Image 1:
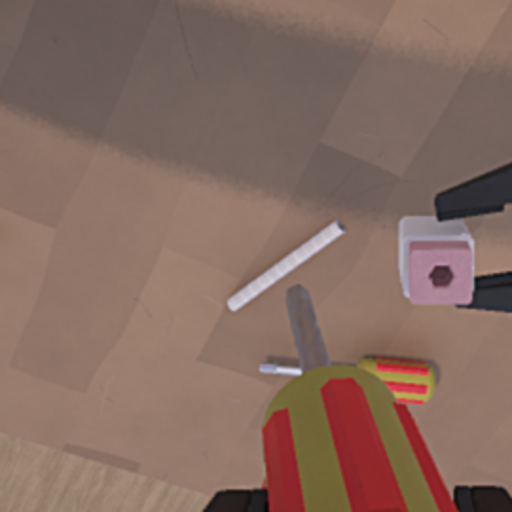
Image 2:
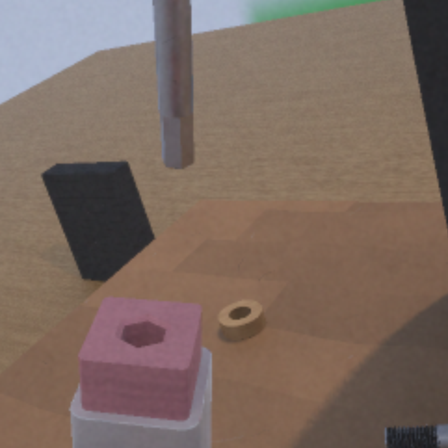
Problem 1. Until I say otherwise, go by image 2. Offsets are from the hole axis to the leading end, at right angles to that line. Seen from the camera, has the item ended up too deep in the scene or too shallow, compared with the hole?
Too deep
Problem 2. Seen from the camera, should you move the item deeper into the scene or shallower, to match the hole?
Shallower
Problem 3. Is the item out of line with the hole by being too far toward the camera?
No
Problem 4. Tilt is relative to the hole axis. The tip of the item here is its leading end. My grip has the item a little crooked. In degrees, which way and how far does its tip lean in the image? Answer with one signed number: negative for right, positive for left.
-2°
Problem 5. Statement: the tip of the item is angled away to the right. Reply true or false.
true
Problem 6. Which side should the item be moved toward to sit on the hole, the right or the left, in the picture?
left
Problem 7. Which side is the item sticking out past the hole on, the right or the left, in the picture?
right
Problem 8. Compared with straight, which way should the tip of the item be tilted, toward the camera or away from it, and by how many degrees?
Toward the camera, 10°
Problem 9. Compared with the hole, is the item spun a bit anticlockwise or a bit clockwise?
anticlockwise
